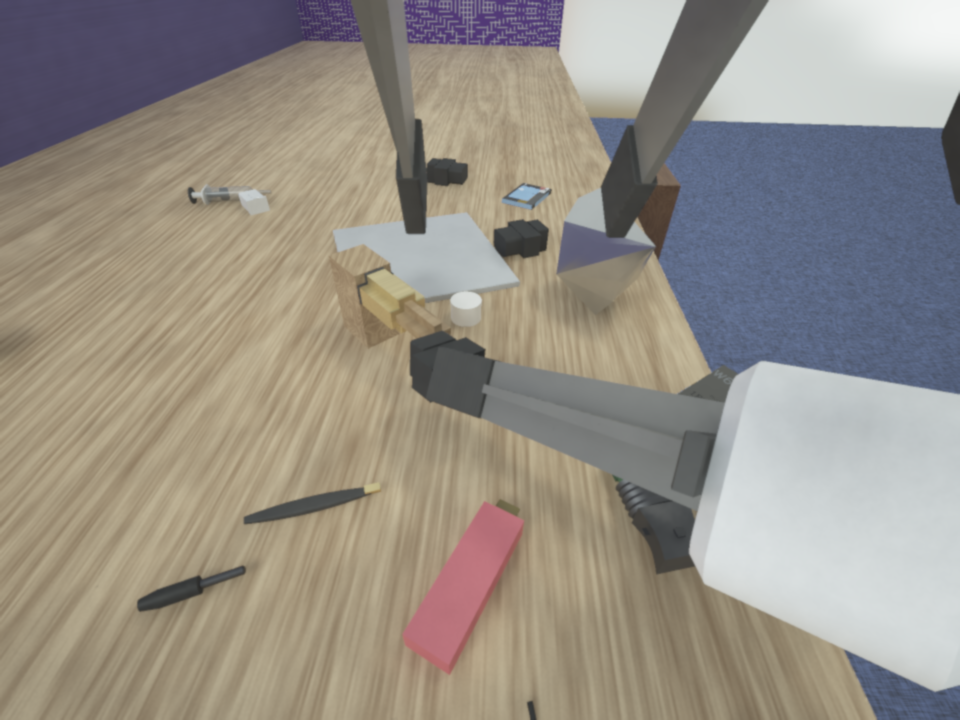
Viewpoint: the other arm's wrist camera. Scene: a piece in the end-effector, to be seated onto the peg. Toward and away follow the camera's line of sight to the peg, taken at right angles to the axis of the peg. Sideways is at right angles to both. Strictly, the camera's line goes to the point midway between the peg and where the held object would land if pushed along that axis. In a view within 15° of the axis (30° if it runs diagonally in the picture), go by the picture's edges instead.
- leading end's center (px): (426, 353)
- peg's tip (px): (438, 337)
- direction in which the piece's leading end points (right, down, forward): [-0.67, -0.43, 0.61]
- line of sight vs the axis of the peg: 50°
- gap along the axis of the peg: 3.9 mm
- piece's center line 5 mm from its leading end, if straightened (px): (431, 357)
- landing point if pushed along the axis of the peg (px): (422, 349)
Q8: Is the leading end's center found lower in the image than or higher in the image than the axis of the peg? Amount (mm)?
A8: lower, 11.2 mm
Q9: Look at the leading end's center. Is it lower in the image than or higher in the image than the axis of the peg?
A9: lower
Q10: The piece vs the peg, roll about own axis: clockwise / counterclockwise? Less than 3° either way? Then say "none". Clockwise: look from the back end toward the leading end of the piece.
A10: clockwise
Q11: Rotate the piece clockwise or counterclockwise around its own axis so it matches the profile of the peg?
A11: counterclockwise
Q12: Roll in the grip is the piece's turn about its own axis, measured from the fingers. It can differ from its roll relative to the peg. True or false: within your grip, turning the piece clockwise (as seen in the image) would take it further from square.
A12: False
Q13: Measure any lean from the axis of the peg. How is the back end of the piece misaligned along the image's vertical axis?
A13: Tilted up
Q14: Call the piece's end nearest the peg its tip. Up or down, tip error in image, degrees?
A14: Down 4°
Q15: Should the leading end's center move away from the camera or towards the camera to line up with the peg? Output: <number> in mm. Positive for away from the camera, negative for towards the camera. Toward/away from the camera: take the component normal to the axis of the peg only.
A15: 4.0
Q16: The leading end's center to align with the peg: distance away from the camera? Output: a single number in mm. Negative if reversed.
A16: 4.0
